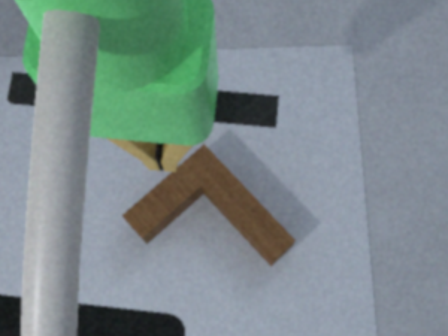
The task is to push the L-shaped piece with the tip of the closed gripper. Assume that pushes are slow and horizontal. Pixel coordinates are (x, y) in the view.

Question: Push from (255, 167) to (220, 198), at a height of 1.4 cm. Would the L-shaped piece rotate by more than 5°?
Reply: No.
